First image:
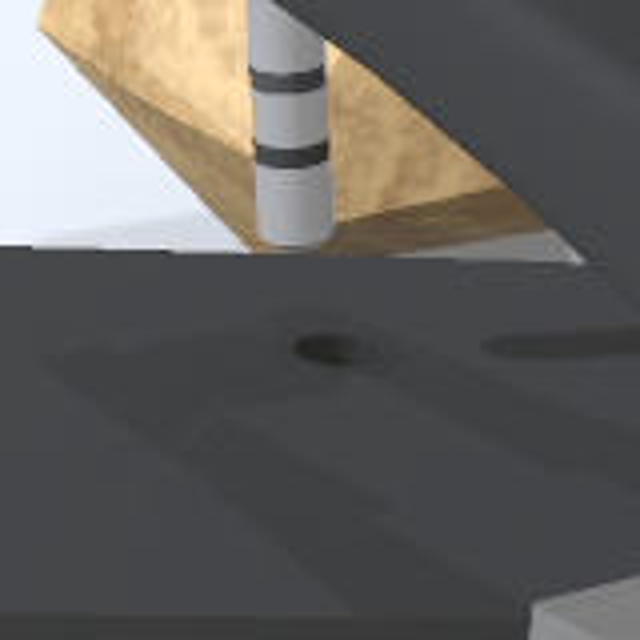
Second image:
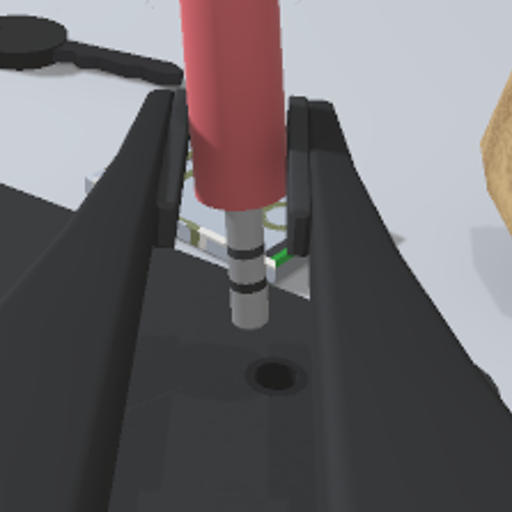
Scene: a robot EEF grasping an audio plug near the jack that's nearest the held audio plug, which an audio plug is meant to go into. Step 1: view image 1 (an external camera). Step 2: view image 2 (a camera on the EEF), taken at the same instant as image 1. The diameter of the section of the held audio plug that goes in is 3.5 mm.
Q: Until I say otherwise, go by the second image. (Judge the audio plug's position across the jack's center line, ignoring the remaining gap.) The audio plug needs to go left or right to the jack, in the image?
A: Right

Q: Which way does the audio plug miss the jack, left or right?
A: left

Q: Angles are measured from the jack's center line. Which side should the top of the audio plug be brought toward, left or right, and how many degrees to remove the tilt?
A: Right, 7°

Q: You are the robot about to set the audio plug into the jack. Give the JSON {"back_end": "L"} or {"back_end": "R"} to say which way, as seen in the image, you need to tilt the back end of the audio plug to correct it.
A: {"back_end": "R"}

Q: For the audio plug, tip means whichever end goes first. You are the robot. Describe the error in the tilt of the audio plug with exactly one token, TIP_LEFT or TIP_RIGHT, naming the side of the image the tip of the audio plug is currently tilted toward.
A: TIP_RIGHT

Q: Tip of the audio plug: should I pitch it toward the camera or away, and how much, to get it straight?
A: Away, 2°

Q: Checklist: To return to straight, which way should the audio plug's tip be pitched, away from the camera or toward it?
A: The tip should be pitched 2° away from the camera.

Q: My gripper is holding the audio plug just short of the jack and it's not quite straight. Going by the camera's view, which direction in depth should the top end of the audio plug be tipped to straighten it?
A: Toward the camera
